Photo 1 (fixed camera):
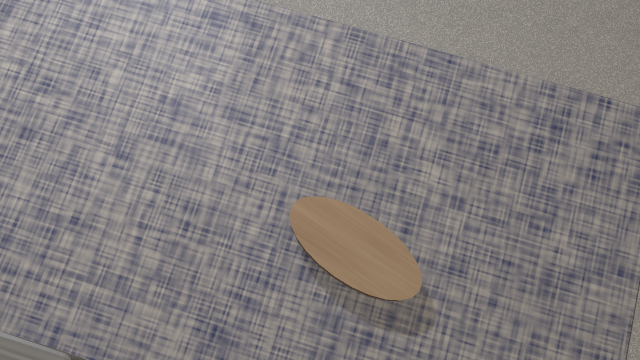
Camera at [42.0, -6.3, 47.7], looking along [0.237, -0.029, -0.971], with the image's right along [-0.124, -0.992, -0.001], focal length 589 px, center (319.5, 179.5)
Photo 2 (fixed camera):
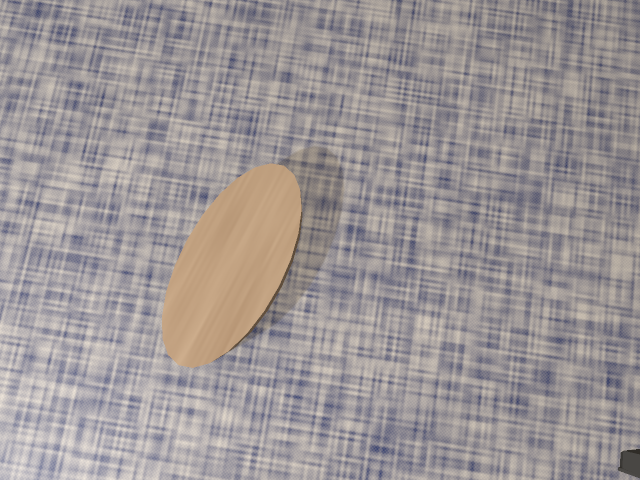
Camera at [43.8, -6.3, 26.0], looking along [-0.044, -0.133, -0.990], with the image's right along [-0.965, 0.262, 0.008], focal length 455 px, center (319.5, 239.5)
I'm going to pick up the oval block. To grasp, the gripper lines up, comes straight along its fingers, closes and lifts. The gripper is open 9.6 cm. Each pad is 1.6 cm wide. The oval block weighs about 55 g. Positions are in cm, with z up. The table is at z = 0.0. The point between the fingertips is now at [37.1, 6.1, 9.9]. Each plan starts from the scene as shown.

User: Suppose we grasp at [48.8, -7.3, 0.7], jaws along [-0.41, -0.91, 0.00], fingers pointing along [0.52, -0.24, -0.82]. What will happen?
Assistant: A finger hits the oval block on the way in.

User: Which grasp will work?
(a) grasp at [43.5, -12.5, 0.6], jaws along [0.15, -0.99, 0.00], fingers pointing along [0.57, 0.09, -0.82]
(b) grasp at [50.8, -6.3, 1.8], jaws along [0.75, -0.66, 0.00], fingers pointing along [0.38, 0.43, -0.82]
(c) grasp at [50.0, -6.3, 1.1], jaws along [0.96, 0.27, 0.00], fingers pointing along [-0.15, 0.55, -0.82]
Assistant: (b)
